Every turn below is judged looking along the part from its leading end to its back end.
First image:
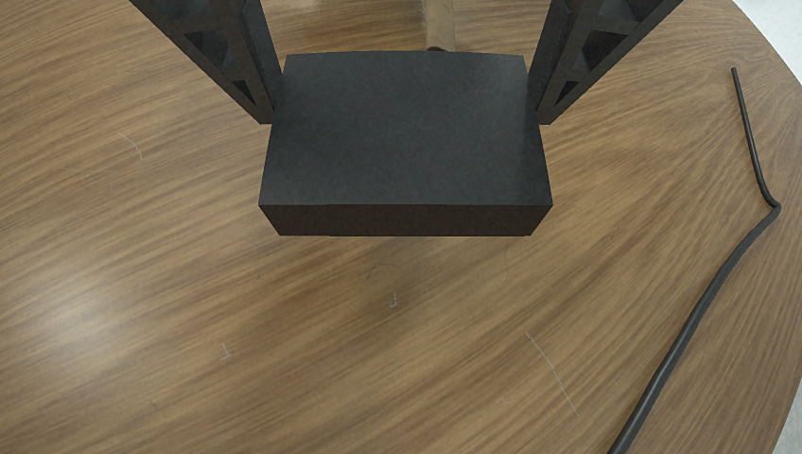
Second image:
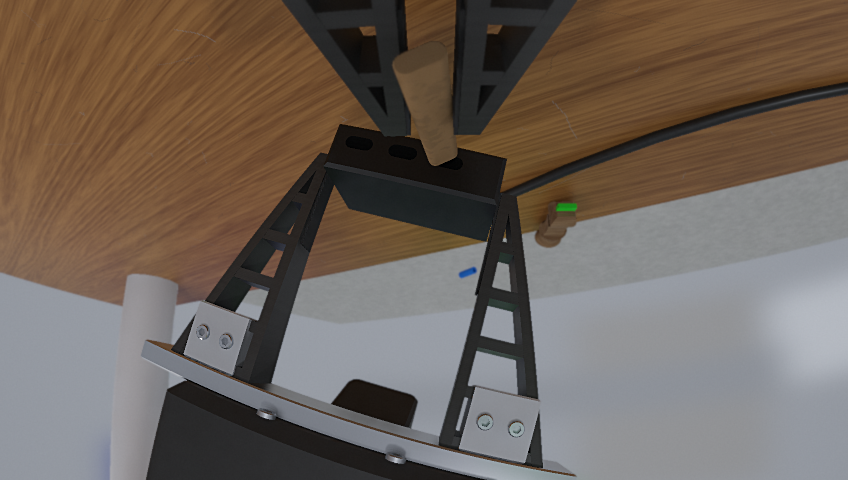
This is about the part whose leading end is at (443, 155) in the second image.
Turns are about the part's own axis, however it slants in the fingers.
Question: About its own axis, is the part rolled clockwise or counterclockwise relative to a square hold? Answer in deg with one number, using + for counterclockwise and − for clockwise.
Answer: -23
